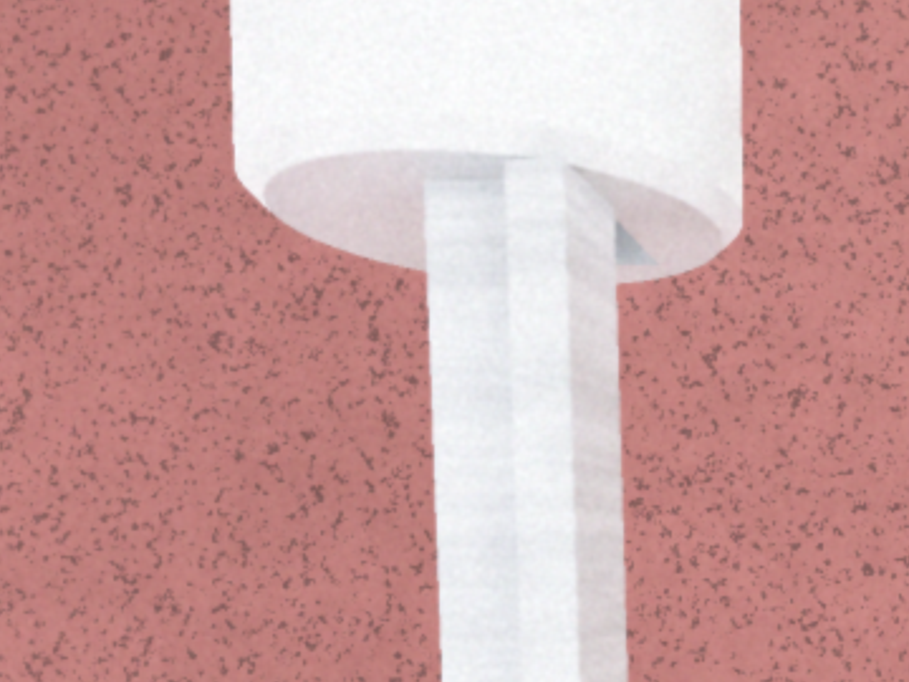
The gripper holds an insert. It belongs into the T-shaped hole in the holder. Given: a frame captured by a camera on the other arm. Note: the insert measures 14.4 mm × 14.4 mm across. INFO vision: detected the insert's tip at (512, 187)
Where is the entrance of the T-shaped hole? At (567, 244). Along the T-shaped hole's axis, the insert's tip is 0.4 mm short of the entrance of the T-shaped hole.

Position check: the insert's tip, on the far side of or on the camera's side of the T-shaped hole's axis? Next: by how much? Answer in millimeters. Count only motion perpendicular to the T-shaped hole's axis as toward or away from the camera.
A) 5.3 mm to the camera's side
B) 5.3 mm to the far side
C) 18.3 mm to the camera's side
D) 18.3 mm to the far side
C
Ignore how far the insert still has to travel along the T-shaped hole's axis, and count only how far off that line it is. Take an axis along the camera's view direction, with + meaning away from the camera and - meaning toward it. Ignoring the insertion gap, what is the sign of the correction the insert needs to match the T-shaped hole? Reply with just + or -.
+
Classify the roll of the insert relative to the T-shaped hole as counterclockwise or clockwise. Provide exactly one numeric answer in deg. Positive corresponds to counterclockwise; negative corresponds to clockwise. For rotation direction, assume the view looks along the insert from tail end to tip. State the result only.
0.0
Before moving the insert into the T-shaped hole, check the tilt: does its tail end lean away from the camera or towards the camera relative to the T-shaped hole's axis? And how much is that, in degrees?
away, 1.4 deg
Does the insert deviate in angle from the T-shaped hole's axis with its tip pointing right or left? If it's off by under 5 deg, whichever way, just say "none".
none
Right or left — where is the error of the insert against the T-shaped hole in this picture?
Left
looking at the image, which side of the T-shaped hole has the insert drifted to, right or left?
left
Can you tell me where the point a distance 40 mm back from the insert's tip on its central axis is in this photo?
(526, 618)
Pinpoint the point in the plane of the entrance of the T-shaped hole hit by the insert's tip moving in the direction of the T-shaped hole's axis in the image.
(512, 183)
